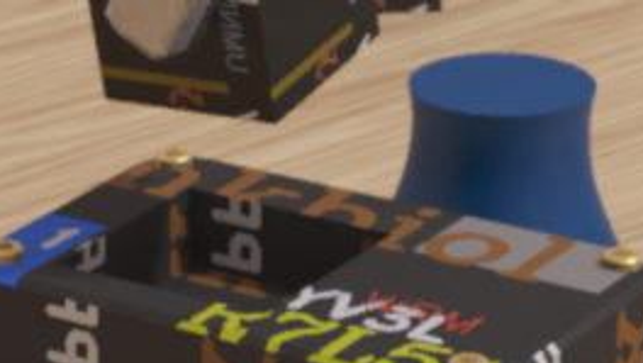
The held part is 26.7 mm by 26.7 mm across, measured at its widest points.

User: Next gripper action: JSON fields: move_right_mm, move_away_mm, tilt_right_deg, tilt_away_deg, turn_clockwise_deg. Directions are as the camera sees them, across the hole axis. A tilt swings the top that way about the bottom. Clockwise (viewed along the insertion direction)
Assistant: {"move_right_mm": -2.3, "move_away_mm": -3.9, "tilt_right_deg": 8, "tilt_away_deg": 6, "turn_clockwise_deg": 0}
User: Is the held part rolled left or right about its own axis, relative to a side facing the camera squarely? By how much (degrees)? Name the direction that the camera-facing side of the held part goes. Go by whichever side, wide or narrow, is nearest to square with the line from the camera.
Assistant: 36° left
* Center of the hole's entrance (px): (225, 248)
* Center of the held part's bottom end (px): (243, 67)
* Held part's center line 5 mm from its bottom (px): (237, 33)
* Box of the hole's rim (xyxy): [54, 187, 393, 314]
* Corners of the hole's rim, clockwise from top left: (54, 263), (189, 187), (393, 234), (264, 314)
